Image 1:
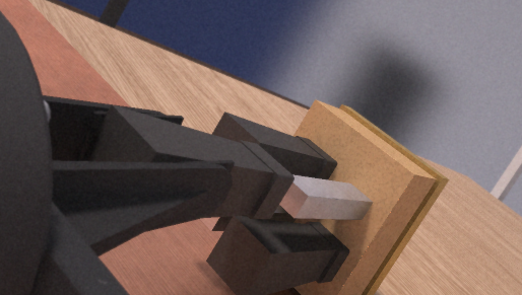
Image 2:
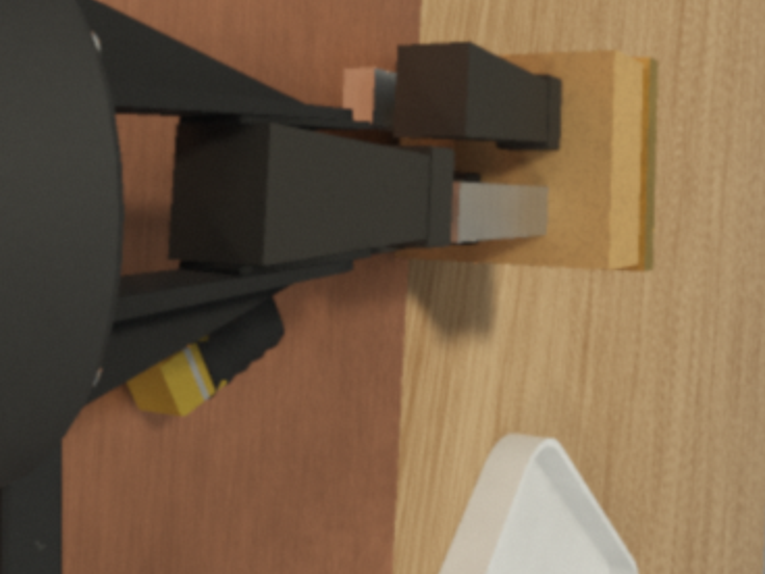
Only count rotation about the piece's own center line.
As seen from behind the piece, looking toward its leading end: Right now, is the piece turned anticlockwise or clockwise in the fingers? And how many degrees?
0 degrees

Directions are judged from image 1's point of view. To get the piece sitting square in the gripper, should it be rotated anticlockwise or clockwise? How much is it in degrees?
0 degrees

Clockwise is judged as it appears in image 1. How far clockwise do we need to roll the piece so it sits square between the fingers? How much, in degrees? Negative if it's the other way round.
0

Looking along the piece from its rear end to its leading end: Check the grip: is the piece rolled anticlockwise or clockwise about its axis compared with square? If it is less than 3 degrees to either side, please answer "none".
none
